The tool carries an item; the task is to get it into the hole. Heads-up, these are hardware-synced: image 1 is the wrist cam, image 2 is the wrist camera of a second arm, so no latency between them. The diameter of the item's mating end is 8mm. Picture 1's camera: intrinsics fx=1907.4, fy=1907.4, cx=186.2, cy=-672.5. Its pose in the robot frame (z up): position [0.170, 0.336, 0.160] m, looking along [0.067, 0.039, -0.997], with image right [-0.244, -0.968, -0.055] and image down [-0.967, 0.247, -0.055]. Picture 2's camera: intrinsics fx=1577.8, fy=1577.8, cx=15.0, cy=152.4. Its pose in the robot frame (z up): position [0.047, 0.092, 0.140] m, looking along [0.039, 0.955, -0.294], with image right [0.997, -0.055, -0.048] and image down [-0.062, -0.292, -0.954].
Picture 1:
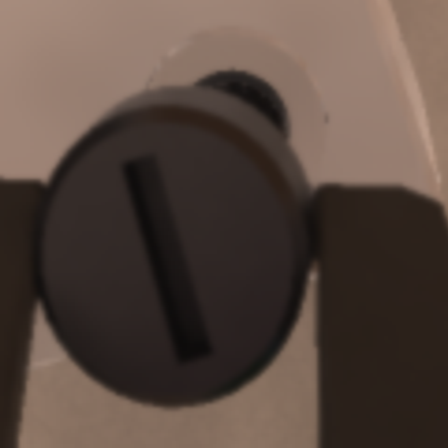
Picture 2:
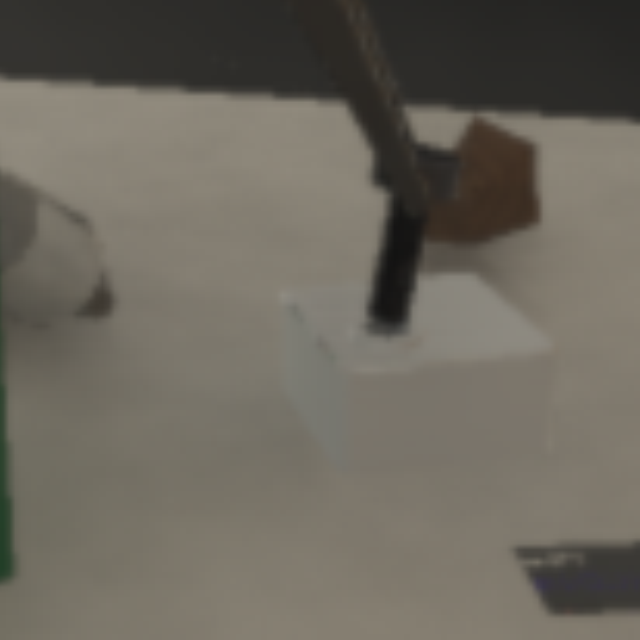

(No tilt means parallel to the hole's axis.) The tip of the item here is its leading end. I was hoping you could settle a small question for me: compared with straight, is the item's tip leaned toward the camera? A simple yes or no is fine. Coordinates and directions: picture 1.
No
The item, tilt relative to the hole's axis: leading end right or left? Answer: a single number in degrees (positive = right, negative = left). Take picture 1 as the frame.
+5.5
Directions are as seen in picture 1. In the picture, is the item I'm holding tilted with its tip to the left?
No
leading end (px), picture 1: x=233, y=140
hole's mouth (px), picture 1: x=232, y=129
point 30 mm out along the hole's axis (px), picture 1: x=215, y=327
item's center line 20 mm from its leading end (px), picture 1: x=194, y=207
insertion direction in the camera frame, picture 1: [0.05, 0.06, 1.00]
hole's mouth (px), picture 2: x=386, y=327
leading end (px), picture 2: x=387, y=317
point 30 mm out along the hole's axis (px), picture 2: x=390, y=170
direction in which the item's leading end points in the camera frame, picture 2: [-0.12, 0.96, 0.24]
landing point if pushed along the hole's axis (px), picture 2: x=386, y=328
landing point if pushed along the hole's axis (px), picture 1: x=233, y=129
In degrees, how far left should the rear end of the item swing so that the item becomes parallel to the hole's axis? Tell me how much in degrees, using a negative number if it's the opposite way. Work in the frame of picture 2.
+8.9
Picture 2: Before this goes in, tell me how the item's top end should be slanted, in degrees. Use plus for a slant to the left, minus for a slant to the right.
+8.9°
